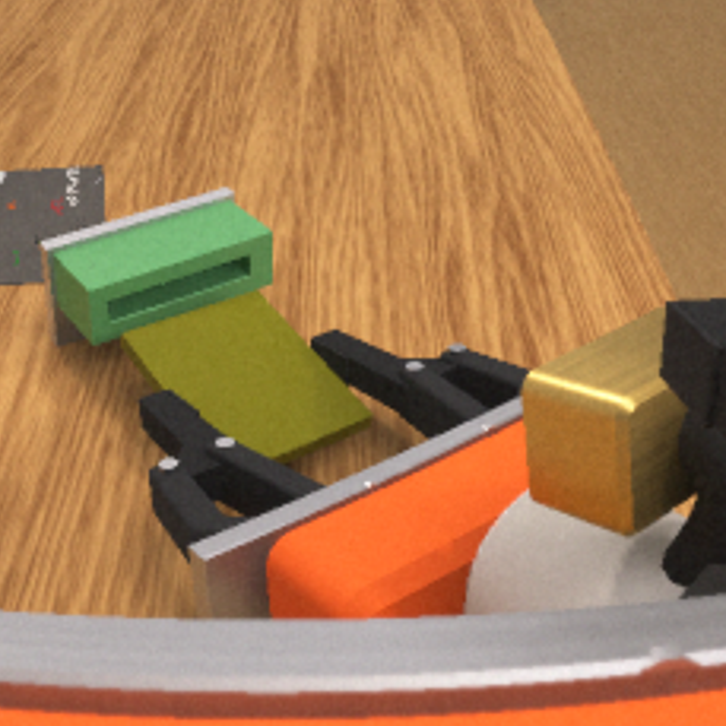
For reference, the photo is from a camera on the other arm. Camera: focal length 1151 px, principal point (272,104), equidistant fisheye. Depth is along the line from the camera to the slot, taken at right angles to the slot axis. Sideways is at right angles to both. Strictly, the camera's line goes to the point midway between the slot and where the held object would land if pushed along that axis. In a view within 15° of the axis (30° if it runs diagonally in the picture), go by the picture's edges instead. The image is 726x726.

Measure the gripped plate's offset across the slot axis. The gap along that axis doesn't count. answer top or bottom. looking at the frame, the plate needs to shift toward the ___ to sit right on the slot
top
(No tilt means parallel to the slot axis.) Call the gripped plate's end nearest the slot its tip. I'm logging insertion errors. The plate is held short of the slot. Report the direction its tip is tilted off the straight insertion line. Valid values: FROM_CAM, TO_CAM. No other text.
TO_CAM
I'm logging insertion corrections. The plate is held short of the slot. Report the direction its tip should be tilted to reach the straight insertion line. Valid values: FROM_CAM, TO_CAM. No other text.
FROM_CAM
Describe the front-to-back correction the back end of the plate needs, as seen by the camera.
Leaning toward the camera
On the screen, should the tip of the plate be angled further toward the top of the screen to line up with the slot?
No
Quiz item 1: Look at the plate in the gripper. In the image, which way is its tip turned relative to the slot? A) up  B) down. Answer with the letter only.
A
